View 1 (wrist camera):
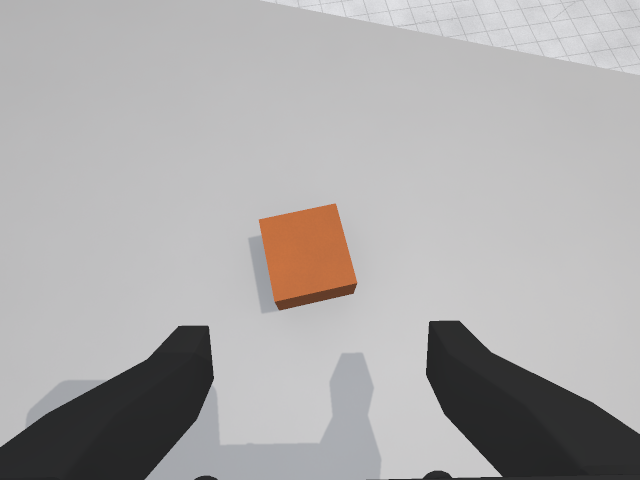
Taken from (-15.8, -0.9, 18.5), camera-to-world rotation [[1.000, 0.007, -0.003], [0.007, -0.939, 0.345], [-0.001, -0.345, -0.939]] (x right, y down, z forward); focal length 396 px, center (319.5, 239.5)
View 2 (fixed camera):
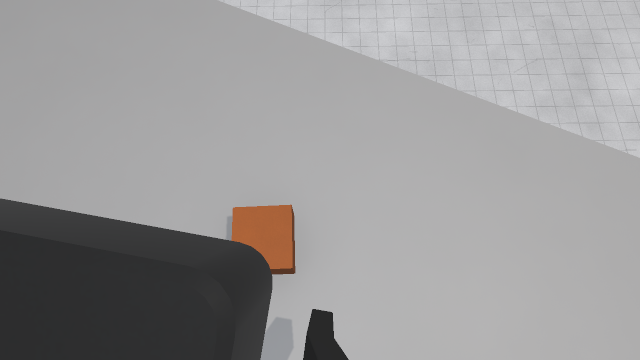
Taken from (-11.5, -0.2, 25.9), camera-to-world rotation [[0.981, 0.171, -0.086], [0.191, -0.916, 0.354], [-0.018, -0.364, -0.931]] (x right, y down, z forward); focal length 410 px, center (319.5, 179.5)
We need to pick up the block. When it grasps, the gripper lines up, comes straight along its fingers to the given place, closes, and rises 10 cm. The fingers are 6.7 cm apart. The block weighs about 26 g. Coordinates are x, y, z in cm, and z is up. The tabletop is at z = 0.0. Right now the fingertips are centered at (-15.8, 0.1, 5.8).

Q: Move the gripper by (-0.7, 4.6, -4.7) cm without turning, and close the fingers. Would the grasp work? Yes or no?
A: Yes

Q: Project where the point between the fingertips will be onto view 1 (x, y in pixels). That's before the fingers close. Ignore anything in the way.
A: (305, 256)

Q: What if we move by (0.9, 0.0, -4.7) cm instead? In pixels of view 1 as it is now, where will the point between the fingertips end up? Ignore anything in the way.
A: (341, 360)

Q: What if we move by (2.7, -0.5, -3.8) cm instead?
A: (387, 372)
